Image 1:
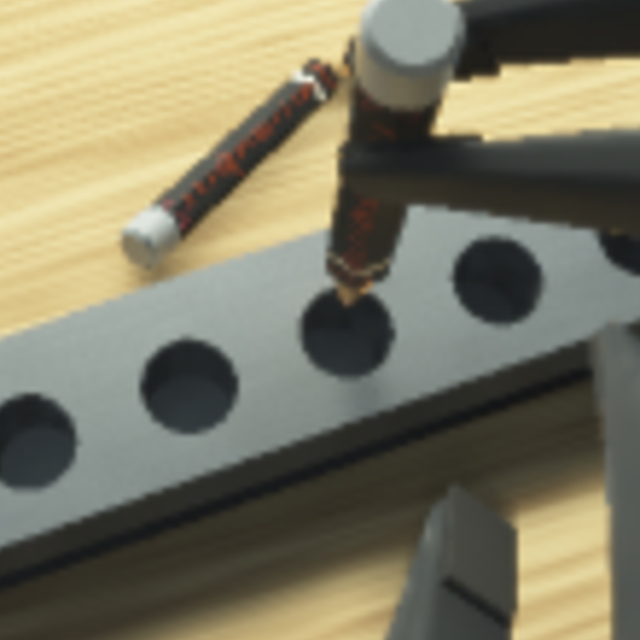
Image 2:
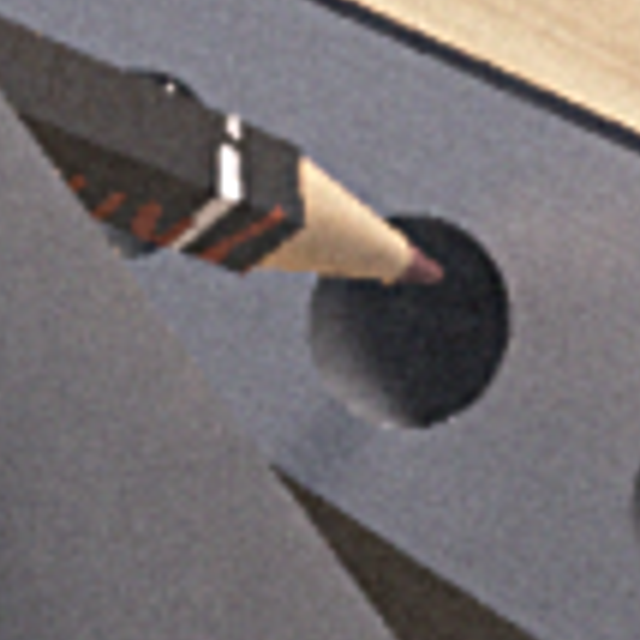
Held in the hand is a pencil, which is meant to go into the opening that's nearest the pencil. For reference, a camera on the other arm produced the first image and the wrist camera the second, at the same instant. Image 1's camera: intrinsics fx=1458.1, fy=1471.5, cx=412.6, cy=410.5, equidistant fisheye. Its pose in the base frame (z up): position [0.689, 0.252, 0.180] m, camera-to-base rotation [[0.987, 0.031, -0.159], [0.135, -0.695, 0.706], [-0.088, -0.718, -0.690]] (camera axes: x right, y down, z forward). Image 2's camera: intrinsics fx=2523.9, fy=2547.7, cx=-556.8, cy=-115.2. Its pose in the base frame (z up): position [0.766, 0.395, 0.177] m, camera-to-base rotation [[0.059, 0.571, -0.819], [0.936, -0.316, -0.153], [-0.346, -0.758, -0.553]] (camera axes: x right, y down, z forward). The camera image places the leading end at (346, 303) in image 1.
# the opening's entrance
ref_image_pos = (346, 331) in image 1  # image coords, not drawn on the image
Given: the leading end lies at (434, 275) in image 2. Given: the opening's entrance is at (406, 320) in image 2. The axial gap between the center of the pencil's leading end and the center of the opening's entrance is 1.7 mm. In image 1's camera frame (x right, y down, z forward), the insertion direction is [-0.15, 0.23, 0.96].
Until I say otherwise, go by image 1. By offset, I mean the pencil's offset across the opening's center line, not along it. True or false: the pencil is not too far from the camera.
False

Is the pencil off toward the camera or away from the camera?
away from the camera

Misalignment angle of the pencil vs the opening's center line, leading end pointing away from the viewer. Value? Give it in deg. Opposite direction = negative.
2

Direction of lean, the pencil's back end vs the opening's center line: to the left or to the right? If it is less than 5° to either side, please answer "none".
none
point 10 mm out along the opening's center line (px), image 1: (353, 312)
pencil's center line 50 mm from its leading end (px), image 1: (373, 191)
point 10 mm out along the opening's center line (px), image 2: (333, 292)
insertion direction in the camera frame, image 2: [0.73, 0.29, 0.62]
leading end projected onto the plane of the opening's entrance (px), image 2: (446, 280)
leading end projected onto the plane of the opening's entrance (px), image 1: (345, 307)

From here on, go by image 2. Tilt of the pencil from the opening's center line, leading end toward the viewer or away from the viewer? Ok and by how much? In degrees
toward, 3°

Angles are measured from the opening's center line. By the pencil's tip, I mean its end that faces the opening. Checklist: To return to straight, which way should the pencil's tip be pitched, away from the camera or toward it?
The tip should be pitched 3° away from the camera.
